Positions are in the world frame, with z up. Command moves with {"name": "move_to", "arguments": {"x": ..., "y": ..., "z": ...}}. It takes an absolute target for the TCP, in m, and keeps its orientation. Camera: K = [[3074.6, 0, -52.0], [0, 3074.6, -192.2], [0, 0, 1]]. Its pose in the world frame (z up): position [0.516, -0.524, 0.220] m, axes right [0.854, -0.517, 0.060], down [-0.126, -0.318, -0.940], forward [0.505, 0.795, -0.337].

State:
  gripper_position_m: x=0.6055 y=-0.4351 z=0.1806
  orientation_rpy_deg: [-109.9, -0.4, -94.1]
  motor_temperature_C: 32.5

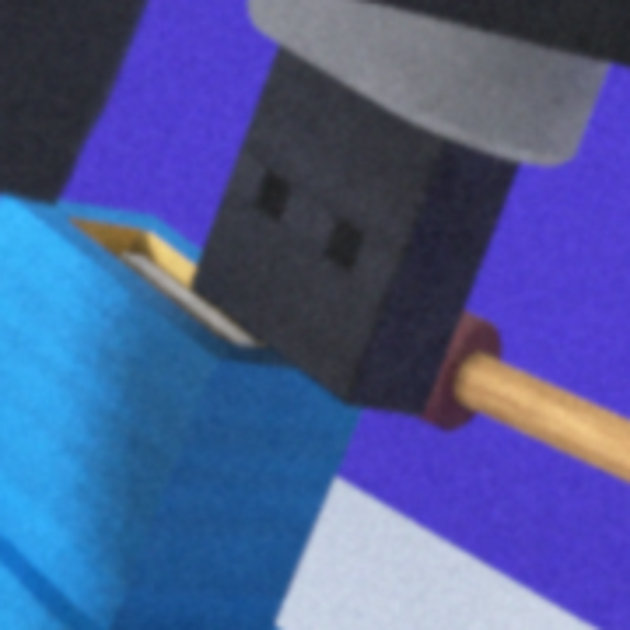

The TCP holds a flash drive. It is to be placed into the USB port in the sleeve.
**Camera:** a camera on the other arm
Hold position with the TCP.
{"name": "move_to", "arguments": {"x": 0.6055, "y": -0.4351, "z": 0.1806}}
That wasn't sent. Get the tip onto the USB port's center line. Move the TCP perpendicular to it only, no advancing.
{"name": "move_to", "arguments": {"x": 0.6066, "y": -0.4257, "z": 0.1802}}
